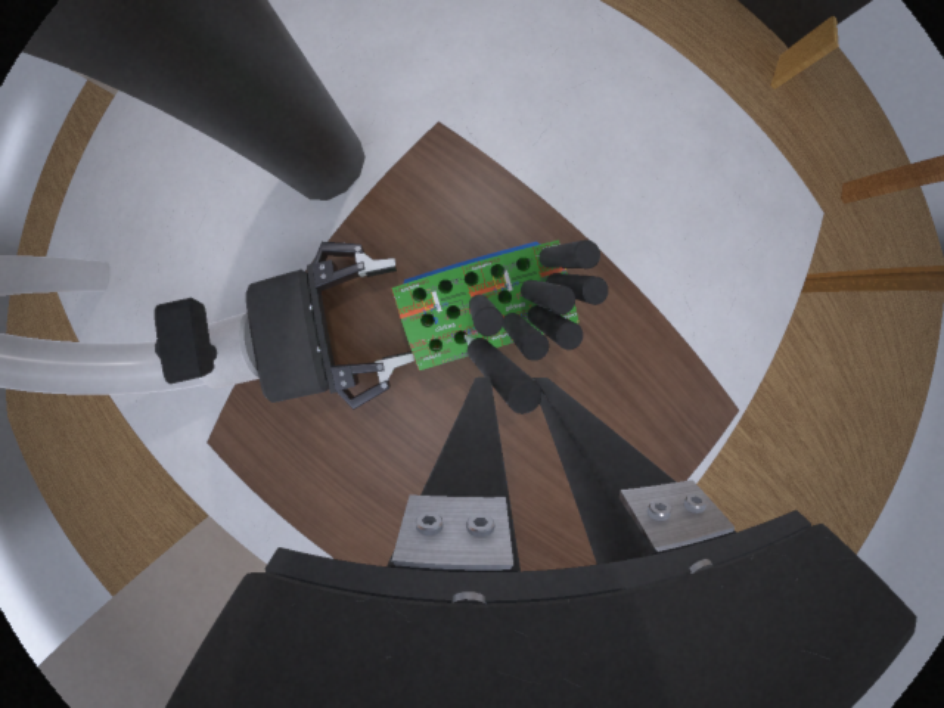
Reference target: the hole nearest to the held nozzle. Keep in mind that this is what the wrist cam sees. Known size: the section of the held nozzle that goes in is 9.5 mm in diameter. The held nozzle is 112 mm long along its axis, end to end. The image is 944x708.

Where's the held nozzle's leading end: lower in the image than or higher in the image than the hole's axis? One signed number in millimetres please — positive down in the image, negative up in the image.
-2
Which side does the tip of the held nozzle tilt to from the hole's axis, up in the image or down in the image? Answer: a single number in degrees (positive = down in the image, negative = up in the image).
-1
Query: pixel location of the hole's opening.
x=461, y=337
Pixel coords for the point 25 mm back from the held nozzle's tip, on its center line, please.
x=474, y=344
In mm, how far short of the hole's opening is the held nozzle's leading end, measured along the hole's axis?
Hard to tell from nearly end-on: about 1 to 26 mm. A side view would settle it.
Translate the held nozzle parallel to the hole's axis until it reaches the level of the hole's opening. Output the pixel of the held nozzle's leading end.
x=465, y=334
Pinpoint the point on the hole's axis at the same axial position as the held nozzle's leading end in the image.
x=461, y=339
